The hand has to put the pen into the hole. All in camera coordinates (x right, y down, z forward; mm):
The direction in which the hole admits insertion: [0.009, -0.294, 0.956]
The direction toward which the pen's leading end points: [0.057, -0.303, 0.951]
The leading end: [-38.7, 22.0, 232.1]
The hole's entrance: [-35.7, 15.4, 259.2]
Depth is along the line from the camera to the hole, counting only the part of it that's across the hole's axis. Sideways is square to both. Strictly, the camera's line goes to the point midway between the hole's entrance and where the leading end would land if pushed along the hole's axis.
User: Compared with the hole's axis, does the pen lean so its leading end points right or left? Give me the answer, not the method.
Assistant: Right
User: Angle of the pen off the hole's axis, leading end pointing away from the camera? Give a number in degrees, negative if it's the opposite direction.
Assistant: -2
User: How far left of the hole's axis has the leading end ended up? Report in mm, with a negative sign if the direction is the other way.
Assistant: 3.1
